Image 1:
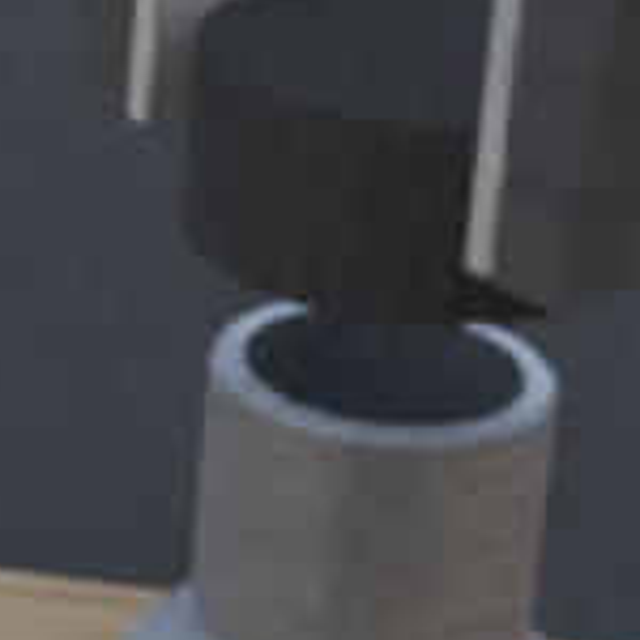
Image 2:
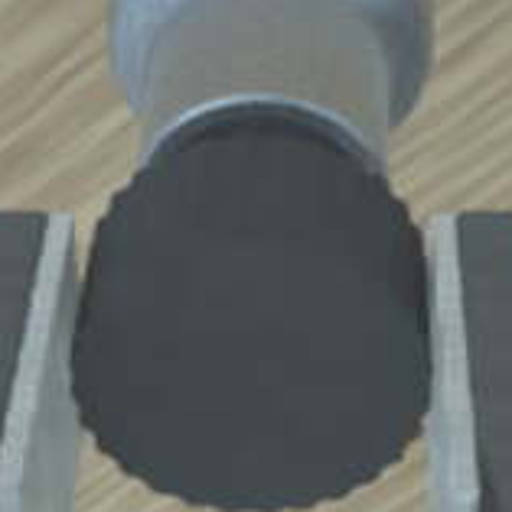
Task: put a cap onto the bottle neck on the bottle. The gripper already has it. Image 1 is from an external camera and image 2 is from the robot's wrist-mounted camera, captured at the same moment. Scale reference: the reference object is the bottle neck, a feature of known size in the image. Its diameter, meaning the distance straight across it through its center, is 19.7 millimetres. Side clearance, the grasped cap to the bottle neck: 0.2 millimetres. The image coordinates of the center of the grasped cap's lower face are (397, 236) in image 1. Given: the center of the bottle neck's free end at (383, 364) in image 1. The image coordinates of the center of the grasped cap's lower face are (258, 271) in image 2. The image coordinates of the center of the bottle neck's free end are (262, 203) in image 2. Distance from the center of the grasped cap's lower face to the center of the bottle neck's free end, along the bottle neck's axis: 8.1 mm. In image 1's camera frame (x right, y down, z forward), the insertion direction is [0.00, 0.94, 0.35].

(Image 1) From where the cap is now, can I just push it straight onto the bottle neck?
Yes. It's lined up and straight, so guide it straight on.
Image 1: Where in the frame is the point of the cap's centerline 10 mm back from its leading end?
(413, 74)
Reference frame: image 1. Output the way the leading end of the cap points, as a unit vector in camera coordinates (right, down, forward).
[0.00, 0.94, 0.35]
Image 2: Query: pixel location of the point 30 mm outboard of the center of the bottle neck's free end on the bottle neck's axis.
(245, 498)
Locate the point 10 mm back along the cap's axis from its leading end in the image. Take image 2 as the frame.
(252, 367)
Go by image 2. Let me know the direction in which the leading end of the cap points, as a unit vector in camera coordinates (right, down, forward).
[0.00, -0.49, 0.87]
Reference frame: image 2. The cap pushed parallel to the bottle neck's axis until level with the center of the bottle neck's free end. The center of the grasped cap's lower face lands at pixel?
(262, 202)
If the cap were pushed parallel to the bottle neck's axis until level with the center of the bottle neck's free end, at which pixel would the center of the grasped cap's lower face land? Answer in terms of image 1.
(384, 364)
